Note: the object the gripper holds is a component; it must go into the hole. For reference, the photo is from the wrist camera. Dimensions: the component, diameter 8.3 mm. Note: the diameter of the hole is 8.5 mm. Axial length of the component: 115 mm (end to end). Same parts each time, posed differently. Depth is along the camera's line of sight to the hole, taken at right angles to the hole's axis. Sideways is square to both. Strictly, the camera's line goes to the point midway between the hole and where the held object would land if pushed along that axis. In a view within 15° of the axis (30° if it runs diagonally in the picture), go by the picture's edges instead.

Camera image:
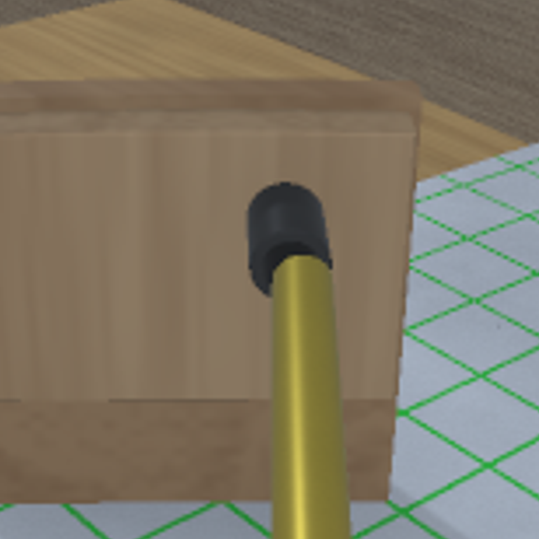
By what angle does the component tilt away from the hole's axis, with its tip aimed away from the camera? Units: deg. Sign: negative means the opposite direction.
1
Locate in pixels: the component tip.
x=302, y=282
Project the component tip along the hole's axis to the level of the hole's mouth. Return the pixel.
x=298, y=249

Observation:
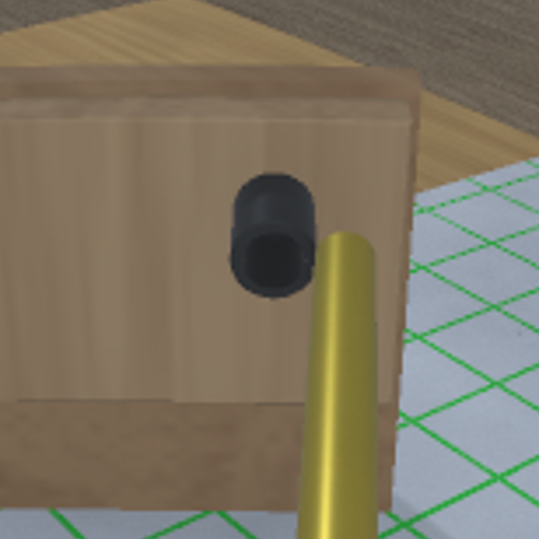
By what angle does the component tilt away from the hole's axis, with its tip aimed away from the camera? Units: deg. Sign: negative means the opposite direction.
-2
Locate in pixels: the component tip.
x=345, y=258
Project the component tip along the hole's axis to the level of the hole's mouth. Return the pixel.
x=345, y=257

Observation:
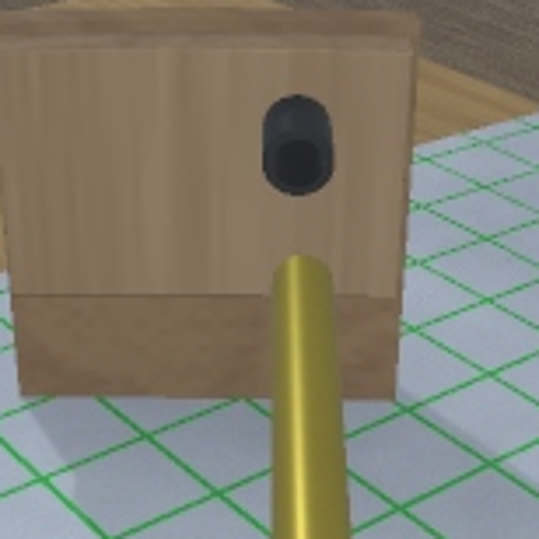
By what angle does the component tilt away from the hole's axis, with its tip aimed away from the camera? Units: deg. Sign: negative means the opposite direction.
0
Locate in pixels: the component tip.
x=302, y=282
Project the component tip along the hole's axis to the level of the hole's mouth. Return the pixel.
x=298, y=163

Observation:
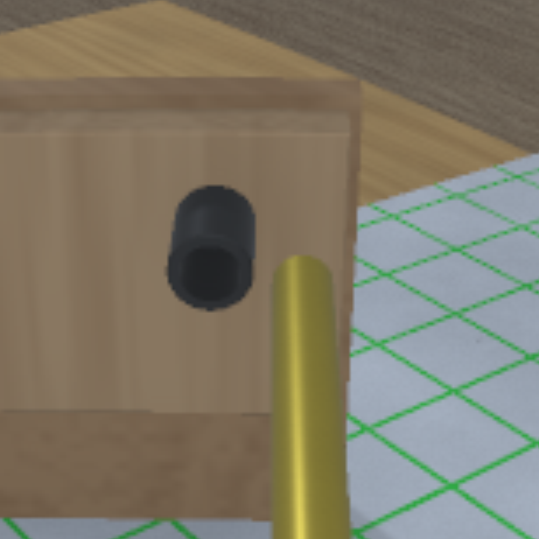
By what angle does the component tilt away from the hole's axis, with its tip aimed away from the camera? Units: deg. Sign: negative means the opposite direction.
0
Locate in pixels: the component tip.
x=302, y=282
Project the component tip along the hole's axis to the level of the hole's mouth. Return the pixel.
x=302, y=281

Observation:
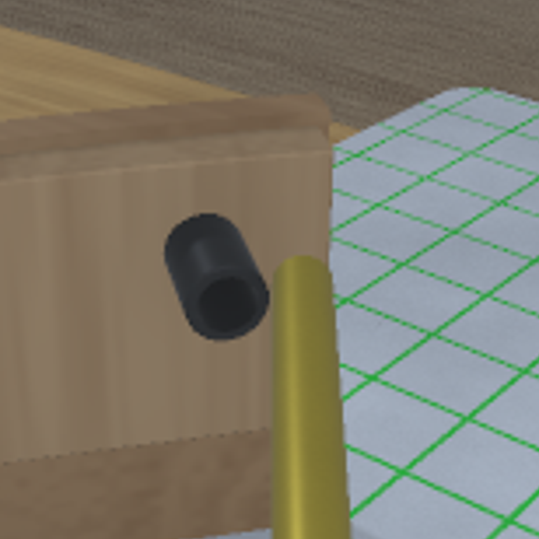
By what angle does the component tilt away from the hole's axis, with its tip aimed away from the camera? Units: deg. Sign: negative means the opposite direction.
7
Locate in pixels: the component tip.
x=302, y=282
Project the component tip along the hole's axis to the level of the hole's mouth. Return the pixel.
x=300, y=278

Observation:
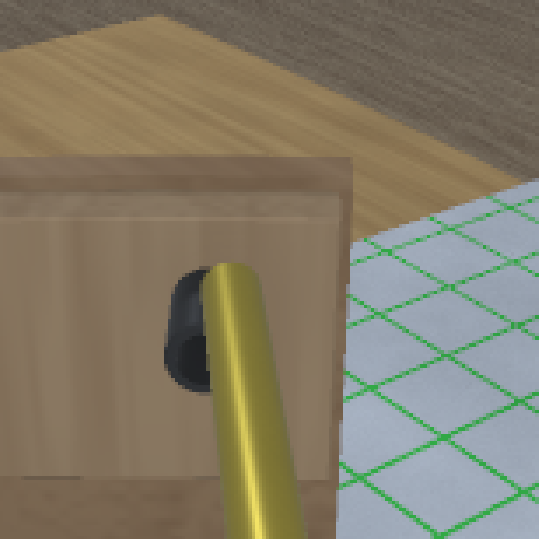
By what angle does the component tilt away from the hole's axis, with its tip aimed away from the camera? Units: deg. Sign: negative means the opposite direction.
2
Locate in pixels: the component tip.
x=231, y=288
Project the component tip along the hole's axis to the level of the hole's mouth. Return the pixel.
x=231, y=285

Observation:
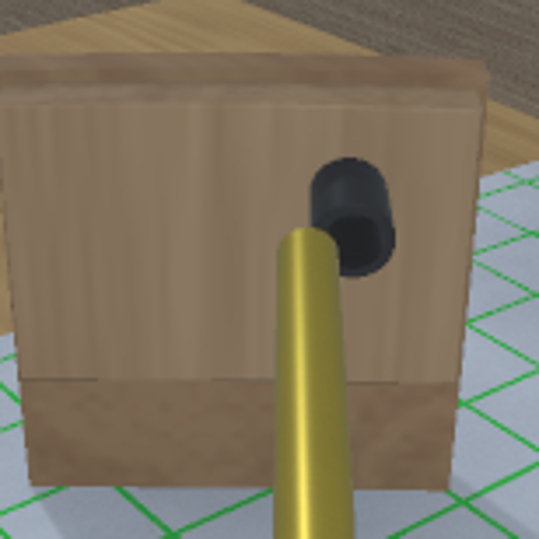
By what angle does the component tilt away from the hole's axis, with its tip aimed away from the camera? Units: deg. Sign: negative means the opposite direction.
-3
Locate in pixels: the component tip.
x=307, y=254
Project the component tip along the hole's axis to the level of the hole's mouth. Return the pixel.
x=306, y=229

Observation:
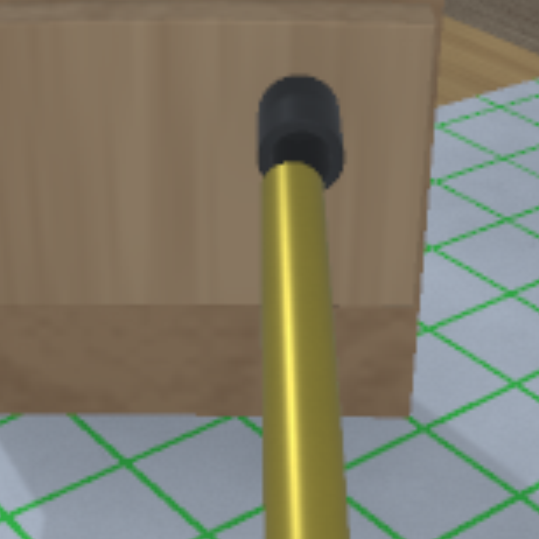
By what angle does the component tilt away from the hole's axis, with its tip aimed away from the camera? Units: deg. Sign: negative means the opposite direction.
-6
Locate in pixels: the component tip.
x=292, y=189
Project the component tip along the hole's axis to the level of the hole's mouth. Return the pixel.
x=291, y=158
